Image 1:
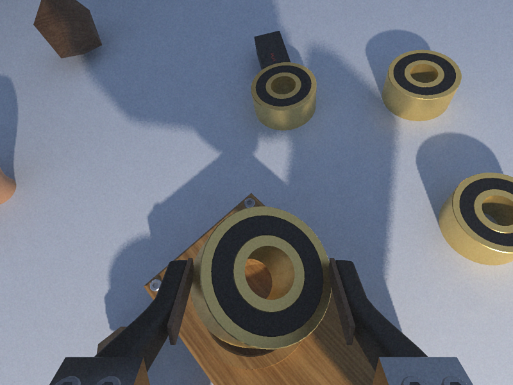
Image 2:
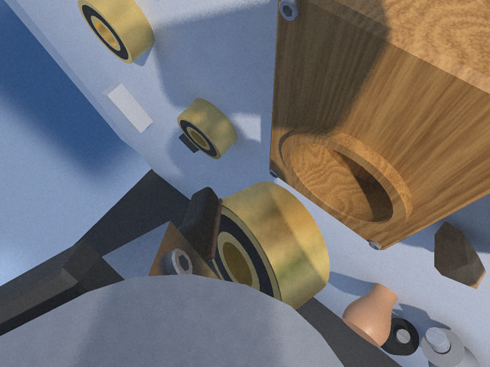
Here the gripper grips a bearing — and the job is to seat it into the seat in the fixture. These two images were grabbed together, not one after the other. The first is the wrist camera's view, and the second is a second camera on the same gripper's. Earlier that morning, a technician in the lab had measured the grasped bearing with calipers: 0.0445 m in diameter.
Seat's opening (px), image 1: [251, 300]
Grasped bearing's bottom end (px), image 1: [250, 281]
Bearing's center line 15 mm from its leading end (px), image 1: [264, 274]
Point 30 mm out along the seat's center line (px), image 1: [239, 285]
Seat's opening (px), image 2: [337, 185]
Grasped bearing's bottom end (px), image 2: [282, 238]
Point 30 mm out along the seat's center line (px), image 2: [292, 244]
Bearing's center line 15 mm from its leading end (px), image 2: [250, 257]
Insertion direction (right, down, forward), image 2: [0.63, -0.72, 0.28]
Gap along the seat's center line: 30.9 mm
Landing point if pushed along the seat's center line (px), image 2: [329, 177]
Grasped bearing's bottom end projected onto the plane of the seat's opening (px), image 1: [261, 297]

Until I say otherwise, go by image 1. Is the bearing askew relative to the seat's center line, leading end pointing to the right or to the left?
Left

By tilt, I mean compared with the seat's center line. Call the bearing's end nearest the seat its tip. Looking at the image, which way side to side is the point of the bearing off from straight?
Left

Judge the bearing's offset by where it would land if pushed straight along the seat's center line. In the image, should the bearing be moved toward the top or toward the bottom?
Bottom

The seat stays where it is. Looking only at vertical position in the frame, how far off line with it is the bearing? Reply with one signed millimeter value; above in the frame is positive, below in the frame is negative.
+1.1 mm

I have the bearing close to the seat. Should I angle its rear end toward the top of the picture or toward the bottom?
Top
